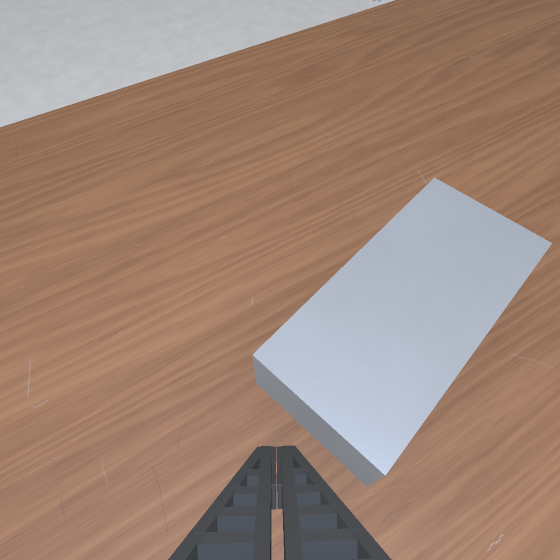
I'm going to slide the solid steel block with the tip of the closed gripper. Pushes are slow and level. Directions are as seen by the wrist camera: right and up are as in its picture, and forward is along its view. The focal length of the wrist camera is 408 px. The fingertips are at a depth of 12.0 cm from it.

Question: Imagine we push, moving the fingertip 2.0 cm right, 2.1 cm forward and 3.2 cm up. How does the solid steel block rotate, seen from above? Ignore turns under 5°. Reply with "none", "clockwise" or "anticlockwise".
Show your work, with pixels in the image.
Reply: The push goes from [276, 456] to [335, 336].
In the image, it goes mostly up.
The center of mass is at [404, 312]. Projected to the push's height, it's at [411, 301].
The push's line passes left of the center of mass.
Pushing up, left of the center of mass, turns it clockwise.
Answer: clockwise

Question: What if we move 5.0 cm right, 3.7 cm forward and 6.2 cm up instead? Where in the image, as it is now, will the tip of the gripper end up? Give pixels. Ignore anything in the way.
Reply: [408, 253]

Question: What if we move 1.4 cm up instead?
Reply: [276, 408]
